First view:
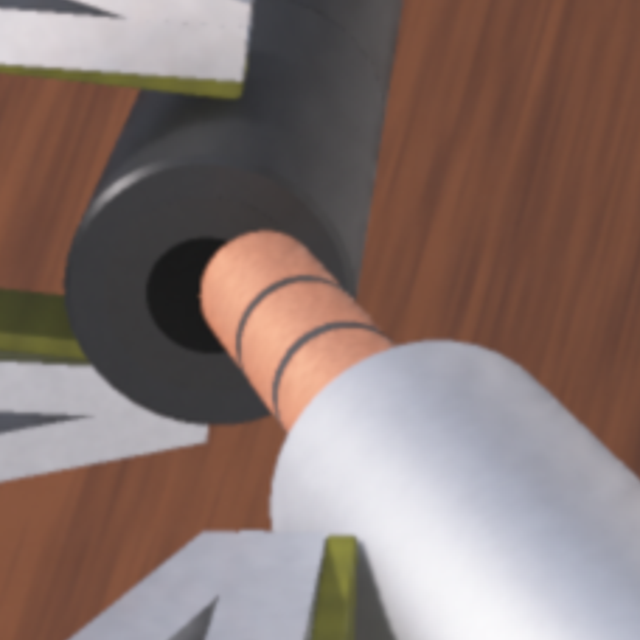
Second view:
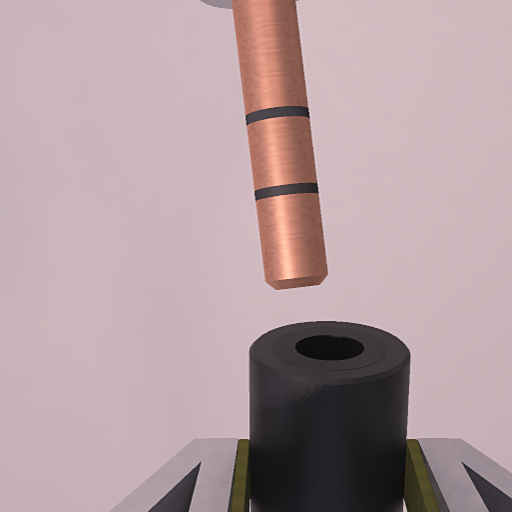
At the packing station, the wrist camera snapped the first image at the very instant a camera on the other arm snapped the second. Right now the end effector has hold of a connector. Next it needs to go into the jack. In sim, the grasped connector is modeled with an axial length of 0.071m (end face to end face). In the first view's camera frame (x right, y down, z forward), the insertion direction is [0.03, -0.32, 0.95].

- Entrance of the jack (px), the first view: [208, 295]
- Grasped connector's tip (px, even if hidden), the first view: [257, 285]
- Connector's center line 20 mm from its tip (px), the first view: [359, 412]
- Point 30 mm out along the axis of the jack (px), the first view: [129, 559]
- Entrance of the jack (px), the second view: [329, 347]
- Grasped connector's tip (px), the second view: [297, 287]
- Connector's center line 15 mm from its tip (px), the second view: [279, 138]
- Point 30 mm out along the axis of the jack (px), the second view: [335, 32]
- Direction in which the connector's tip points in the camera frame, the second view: [0.12, 0.99, 0.00]
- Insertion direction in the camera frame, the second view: [0.00, 0.95, 0.31]
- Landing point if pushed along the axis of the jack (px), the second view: [297, 336]
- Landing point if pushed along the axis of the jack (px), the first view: [266, 248]
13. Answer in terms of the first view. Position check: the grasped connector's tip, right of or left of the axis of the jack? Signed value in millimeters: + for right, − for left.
2.4
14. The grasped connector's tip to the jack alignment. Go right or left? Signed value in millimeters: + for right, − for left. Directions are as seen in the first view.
-2.4
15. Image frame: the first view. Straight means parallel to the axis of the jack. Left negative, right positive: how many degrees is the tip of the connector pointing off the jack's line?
-17°
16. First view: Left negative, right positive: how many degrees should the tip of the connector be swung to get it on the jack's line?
17°
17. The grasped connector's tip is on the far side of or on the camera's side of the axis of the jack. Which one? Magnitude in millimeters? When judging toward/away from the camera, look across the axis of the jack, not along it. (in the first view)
3.5 mm to the camera's side
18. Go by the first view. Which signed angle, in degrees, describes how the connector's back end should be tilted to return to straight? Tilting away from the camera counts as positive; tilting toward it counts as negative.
+10°
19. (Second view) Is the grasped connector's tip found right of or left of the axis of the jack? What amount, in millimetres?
3.2 mm left
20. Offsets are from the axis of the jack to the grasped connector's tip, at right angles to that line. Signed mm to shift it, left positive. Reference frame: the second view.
-3.2 mm
